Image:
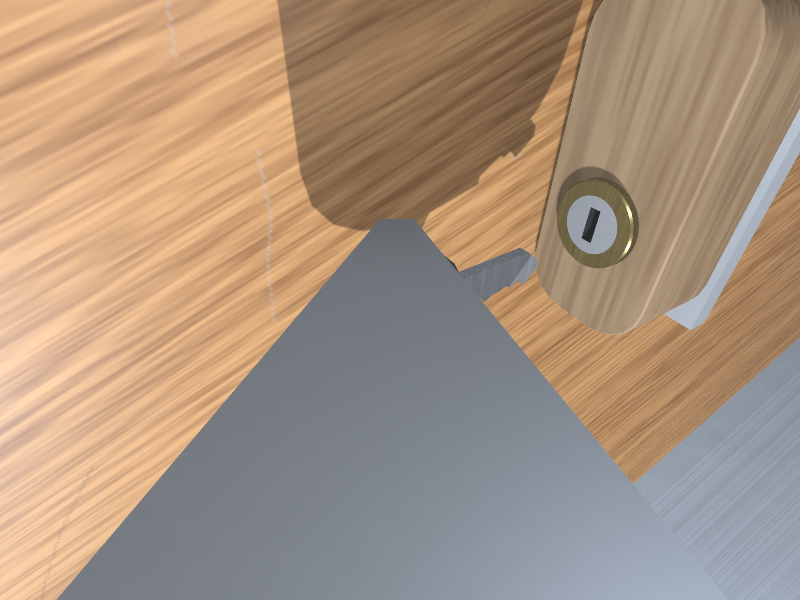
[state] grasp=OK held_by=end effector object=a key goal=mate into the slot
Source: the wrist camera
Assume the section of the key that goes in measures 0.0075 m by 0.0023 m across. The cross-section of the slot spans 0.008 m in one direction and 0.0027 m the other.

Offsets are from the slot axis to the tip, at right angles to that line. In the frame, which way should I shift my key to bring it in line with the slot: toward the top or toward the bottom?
top

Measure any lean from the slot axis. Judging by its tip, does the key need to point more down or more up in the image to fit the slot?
down

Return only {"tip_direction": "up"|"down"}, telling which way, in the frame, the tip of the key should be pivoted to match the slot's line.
{"tip_direction": "down"}

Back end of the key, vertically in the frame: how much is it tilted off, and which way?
3°, down

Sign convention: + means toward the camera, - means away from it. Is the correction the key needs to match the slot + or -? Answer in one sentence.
The correction is -.

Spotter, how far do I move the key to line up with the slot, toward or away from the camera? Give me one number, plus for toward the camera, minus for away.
-3.2 mm

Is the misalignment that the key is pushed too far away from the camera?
No
